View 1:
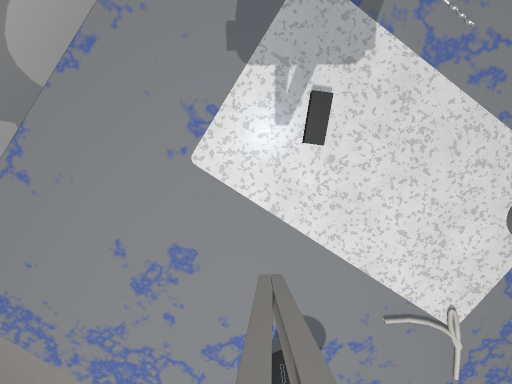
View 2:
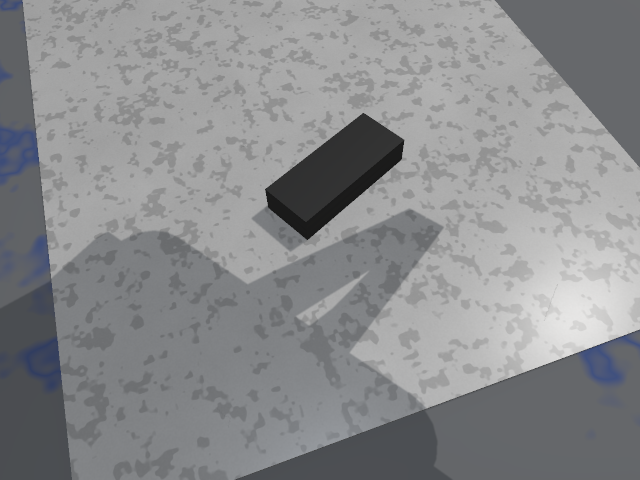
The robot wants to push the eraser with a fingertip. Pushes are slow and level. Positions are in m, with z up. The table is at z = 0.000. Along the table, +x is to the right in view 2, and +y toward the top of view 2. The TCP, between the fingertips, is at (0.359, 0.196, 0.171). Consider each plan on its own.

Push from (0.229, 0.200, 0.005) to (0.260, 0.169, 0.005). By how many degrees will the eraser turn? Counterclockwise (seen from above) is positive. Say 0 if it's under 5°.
-27

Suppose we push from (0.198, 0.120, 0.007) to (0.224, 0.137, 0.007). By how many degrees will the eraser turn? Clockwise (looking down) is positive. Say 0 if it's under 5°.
0

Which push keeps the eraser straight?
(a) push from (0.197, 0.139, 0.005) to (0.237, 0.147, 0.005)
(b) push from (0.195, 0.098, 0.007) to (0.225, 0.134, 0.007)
(b)

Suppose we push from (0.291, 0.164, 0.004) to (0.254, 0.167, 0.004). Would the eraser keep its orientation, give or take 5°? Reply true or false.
false

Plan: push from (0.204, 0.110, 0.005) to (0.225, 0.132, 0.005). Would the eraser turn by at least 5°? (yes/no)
no
